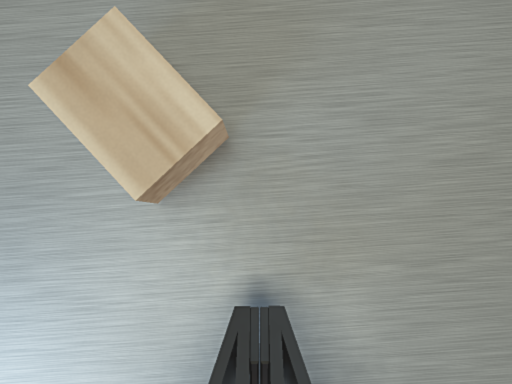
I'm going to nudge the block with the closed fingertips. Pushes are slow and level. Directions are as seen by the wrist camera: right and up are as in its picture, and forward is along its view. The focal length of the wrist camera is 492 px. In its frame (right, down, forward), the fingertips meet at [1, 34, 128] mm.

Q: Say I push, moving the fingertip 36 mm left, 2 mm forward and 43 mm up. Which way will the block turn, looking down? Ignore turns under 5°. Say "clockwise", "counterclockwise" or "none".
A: clockwise
